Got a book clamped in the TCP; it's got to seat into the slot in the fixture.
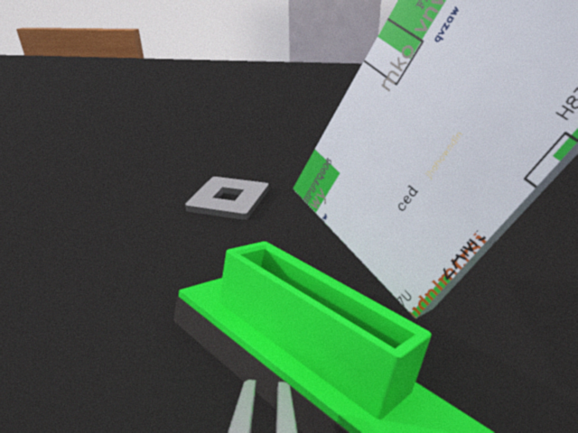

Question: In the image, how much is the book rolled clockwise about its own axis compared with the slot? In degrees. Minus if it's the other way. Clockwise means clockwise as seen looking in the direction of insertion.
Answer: 2
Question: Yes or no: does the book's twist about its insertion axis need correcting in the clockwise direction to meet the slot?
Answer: No
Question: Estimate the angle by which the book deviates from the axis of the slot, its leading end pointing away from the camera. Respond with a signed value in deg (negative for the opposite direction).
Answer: 11
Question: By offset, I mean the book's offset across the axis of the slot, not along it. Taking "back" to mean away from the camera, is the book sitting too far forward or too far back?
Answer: too far back
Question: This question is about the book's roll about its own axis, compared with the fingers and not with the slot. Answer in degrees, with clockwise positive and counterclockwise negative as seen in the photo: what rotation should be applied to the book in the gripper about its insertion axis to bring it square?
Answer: -2°
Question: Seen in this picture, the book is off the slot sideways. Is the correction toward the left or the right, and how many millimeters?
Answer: Toward the left, 12.7 mm
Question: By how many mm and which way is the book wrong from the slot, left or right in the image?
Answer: 12.7 mm right
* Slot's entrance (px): (318,287)
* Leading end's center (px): (357,245)
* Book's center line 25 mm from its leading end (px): (385,205)
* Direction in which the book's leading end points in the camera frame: [-0.43, 0.75, 0.51]
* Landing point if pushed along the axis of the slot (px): (349,275)
